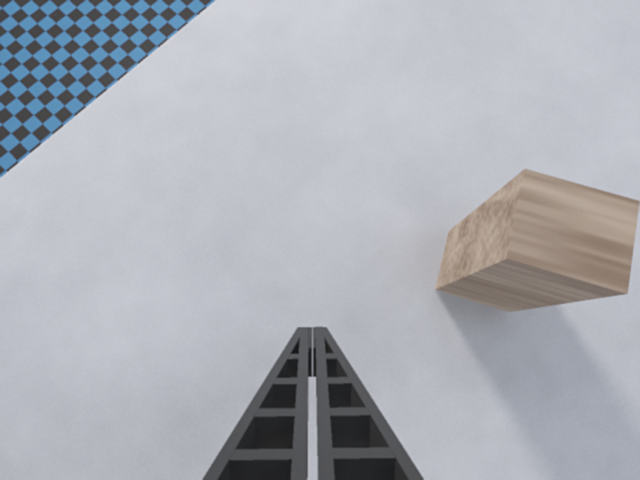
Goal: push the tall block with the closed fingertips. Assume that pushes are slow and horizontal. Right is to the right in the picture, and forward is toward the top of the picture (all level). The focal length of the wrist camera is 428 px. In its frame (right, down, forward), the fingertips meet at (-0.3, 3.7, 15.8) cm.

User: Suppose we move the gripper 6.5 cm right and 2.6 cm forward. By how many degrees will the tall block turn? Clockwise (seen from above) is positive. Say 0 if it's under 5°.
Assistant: 0

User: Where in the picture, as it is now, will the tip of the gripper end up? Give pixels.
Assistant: (479, 272)

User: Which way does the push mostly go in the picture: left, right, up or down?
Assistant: right

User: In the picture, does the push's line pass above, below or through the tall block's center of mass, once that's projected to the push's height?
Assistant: Through it
